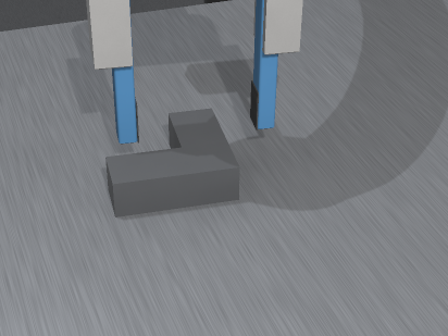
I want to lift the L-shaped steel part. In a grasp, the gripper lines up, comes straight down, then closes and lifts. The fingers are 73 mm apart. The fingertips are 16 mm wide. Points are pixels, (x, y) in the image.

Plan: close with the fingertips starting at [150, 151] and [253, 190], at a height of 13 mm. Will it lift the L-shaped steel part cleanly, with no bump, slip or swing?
Yes
